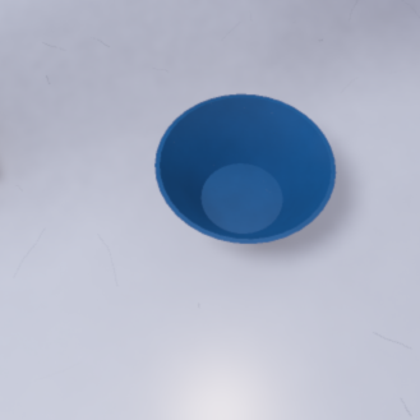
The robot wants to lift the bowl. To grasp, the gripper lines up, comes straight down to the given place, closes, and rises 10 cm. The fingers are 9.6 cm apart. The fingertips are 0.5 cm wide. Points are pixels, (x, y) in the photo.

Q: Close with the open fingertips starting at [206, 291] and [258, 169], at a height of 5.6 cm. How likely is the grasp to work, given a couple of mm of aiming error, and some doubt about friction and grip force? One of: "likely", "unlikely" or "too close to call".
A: unlikely
